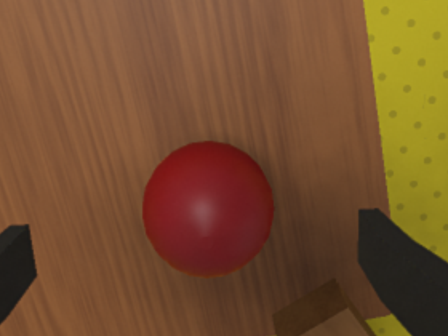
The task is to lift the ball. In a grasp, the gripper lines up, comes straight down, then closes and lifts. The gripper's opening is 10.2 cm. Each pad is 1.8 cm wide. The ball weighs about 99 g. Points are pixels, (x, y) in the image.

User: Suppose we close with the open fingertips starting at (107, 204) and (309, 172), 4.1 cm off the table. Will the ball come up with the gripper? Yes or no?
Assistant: Yes
